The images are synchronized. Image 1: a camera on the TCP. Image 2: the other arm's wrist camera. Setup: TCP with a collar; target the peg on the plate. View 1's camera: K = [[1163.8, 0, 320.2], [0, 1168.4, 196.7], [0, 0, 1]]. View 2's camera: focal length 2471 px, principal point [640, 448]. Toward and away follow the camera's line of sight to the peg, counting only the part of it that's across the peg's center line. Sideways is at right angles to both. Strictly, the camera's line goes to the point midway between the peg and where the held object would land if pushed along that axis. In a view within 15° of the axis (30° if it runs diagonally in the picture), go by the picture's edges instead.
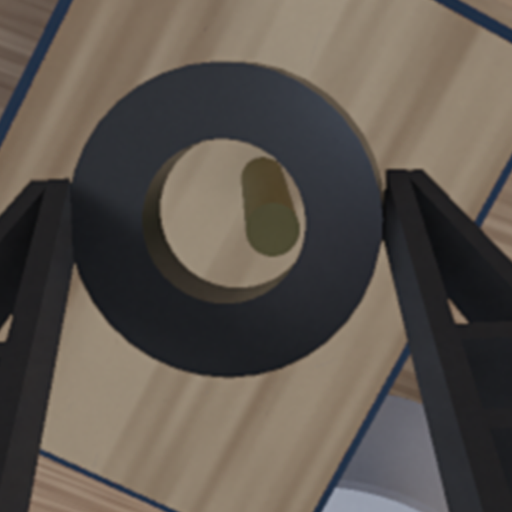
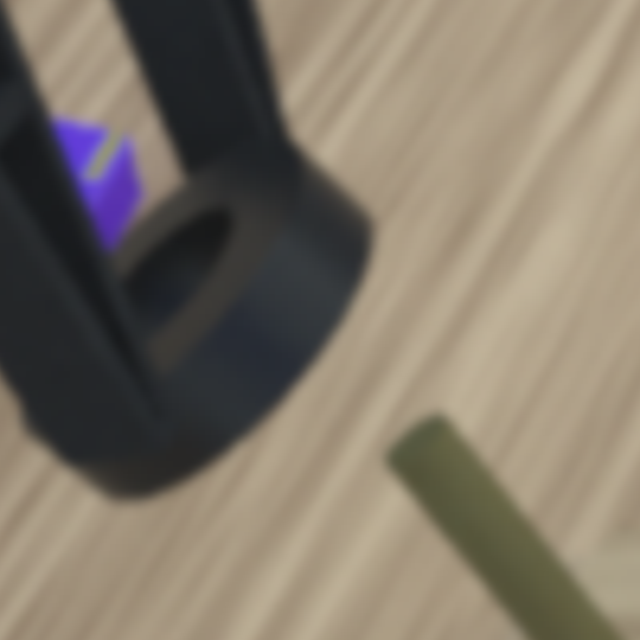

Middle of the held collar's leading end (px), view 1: [236, 211]
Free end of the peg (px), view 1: [272, 230]
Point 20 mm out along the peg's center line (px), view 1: [281, 271]
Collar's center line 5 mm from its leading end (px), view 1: [228, 217]
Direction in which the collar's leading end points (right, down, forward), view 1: [0.09, -0.12, 0.99]
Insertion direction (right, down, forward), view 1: [-0.08, -0.18, 0.98]
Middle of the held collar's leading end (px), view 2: [233, 350]
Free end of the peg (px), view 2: [415, 439]
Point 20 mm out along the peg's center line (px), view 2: [265, 251]
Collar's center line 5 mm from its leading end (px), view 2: [188, 310]
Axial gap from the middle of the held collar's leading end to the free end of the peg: 15.6 mm
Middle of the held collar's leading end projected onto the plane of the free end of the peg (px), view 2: [351, 494]
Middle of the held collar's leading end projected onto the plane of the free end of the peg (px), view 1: [235, 185]
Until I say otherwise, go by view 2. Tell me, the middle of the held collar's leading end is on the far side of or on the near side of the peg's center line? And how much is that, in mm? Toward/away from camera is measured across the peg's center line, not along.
0.8 mm to the near side
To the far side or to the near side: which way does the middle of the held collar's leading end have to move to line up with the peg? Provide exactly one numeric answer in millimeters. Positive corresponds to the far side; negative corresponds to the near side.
+0.8
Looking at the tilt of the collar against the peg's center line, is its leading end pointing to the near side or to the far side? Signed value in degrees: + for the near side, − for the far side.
-6
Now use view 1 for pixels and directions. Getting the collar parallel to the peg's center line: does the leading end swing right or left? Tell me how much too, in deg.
10° left
